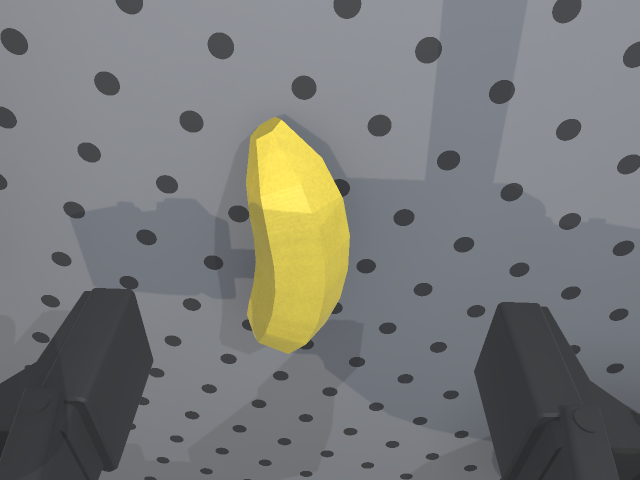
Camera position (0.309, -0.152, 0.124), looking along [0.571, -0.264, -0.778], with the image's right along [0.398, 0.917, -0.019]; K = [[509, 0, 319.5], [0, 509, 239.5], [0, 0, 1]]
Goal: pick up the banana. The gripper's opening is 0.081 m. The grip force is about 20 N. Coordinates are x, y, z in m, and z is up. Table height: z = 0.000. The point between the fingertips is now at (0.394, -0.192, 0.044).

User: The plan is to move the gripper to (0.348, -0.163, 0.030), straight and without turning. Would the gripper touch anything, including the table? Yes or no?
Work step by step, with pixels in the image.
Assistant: Path of the gripper's tip: (315, 333) to (358, 93)
Height above the table: 0.044 m to 0.030 m
Nothing is in the way.
Answer: No
